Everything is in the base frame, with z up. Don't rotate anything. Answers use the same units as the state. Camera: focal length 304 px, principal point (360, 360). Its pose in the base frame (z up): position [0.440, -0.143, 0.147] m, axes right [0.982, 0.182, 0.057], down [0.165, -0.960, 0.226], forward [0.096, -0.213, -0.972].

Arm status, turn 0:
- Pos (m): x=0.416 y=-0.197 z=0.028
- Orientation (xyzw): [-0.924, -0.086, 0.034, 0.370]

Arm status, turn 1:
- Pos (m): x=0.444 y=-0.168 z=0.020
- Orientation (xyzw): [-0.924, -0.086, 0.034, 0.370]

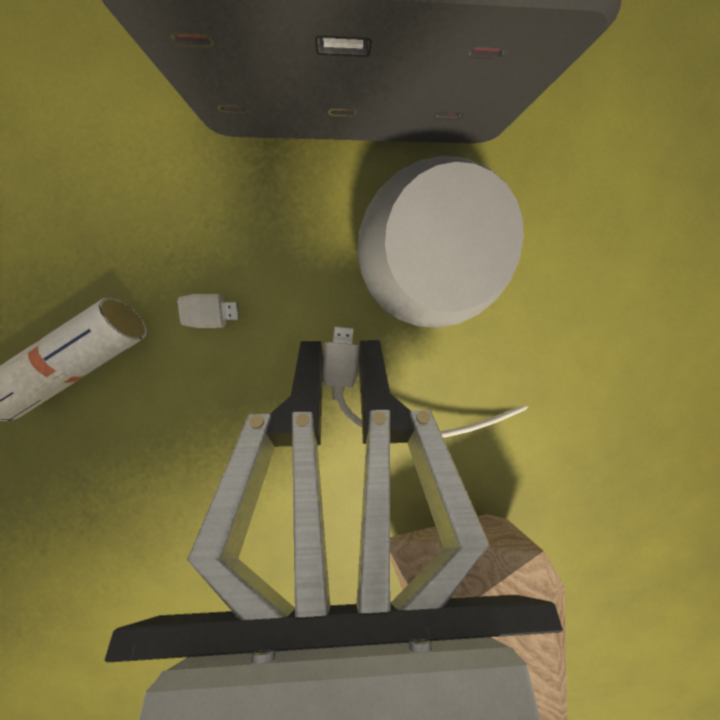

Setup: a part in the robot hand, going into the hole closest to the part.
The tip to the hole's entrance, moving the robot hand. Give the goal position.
x=0.431 y=-0.096 z=0.030
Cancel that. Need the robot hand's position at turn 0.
x=0.416 y=-0.197 z=0.028
